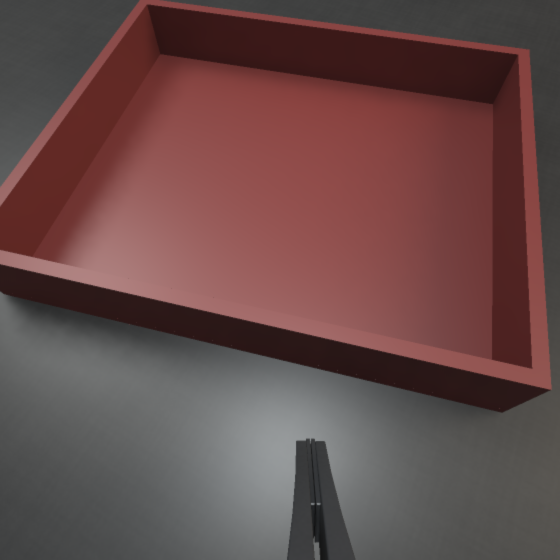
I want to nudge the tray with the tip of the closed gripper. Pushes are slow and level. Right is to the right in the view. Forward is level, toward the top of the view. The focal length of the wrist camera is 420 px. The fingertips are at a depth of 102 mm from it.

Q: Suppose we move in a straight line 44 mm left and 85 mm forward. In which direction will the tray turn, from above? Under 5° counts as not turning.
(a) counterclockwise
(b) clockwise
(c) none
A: b

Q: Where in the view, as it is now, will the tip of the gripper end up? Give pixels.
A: [173, 187]

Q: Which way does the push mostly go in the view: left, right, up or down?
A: up

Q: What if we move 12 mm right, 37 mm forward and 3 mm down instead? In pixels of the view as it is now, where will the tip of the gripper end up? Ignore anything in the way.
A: [346, 319]
